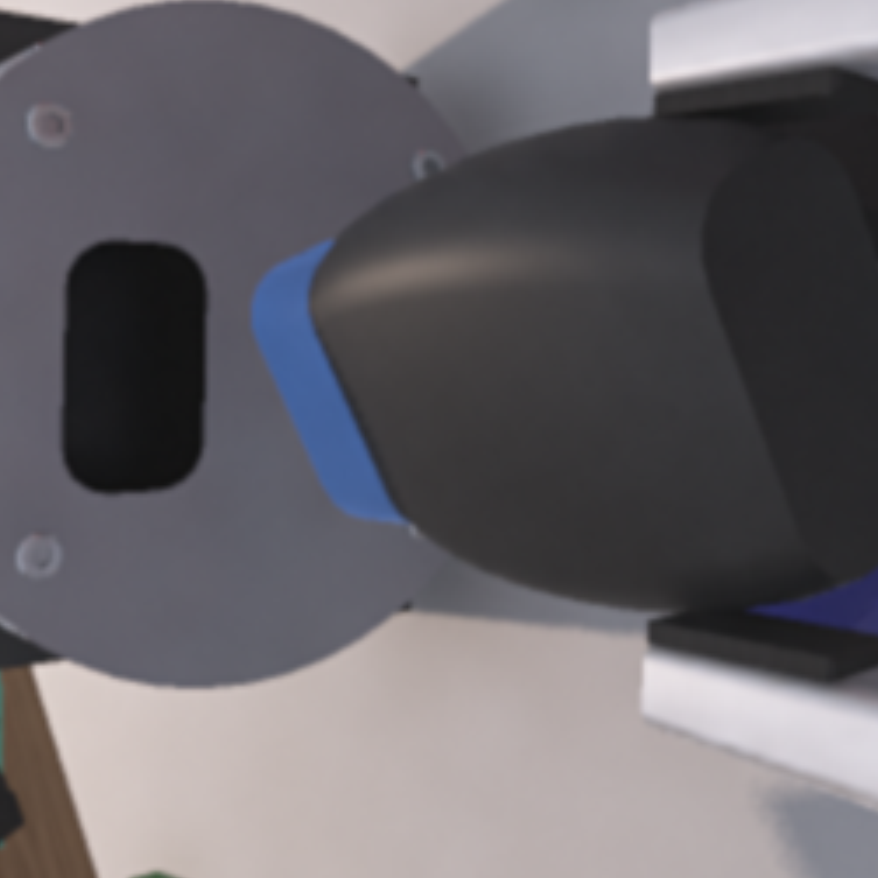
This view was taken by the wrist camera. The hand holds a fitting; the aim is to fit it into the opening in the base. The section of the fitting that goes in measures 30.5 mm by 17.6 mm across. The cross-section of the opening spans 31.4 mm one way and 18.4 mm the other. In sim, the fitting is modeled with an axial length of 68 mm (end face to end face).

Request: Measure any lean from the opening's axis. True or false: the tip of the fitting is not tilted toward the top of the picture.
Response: True

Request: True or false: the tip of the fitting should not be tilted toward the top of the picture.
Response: False

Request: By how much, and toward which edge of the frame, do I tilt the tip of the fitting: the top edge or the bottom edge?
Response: 3° toward the top edge

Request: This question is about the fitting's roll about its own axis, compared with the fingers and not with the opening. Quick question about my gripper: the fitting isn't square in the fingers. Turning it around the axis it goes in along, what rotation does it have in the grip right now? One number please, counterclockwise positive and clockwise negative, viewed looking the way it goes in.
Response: 26°

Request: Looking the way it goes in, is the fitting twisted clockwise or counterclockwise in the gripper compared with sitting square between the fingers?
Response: It's twisted counterclockwise in the gripper.

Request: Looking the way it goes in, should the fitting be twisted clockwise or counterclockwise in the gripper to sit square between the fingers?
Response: It should be twisted clockwise in the gripper.

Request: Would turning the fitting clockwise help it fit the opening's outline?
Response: Yes.

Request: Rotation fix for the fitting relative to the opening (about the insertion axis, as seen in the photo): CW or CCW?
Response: CW

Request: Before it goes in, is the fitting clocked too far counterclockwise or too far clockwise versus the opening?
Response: counterclockwise

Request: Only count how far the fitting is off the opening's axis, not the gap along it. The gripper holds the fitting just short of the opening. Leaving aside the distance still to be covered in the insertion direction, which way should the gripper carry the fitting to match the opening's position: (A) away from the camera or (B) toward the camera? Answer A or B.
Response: B

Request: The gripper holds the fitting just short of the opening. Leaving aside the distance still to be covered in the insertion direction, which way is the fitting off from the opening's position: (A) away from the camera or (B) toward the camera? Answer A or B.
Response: A

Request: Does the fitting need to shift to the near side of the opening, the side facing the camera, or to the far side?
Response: near
